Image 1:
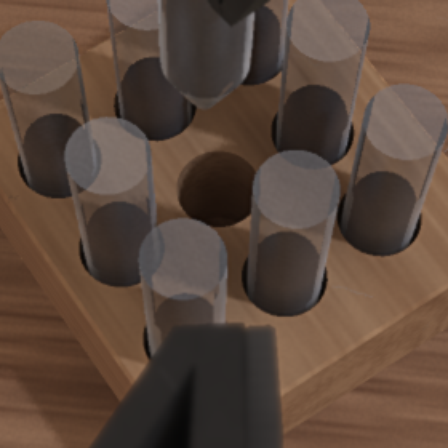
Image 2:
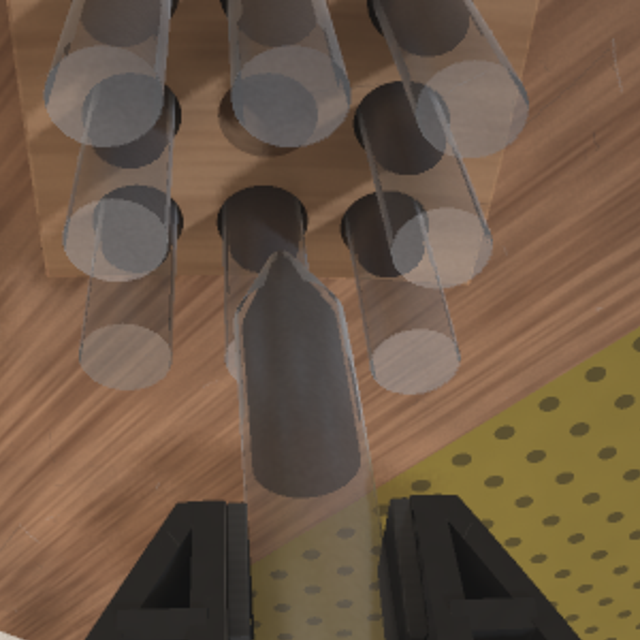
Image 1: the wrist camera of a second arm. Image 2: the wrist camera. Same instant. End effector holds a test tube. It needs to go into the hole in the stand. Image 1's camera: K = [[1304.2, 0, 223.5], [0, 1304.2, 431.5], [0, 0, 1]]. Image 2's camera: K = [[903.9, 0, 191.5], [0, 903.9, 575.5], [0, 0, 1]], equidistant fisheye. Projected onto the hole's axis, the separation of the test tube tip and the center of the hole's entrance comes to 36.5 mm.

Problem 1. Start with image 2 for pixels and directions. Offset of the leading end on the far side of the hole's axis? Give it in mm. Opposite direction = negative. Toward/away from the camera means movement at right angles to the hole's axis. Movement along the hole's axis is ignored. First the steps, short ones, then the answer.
Image 2: leading end at (281, 261), hole at (268, 116)
Image 1: leading end at (204, 100), hole at (218, 188)
Let g be the gap along the axis, d the offset away from image 2's camera, and s the offset to the right in image 2
s ≈ -0.3 mm
In image 2 it looks 20.7 mm out along the axis: 0.49 g + 0.87 d = 20.7
In image 1 it looks 14.9 mm out along the axis: 0.46 g - 0.6 d - 0.65 s = 14.9
Solving: g = 36.3 mm, d = 3.3 mm
Final answer: 3.3
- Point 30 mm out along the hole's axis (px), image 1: (219, 109)
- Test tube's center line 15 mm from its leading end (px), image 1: (205, 51)
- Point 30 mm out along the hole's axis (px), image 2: (278, 215)
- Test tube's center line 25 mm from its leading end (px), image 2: (297, 387)
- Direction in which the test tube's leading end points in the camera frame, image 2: [-0.01, -0.85, 0.53]
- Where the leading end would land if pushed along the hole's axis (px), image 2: (268, 133)
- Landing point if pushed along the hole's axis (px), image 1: (204, 198)
